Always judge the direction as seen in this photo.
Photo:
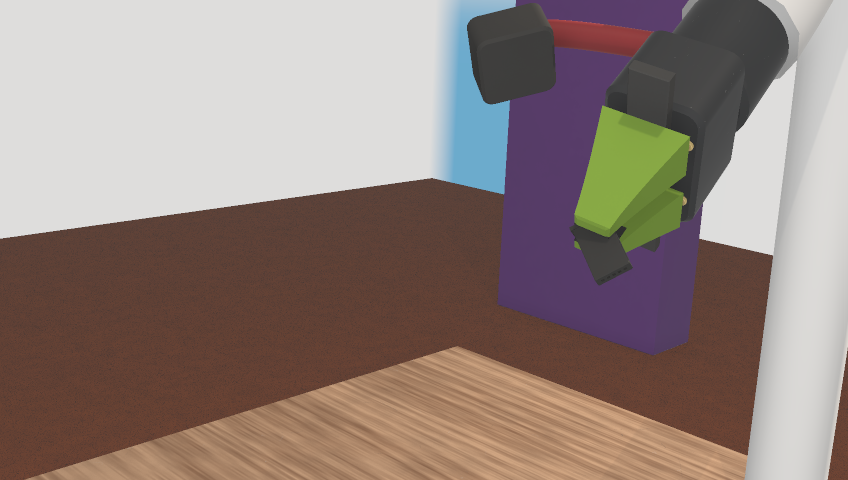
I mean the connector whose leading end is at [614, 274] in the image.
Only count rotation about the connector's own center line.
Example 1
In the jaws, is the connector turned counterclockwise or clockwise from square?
counterclockwise

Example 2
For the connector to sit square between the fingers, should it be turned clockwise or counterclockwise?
clockwise

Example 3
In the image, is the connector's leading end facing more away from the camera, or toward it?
toward
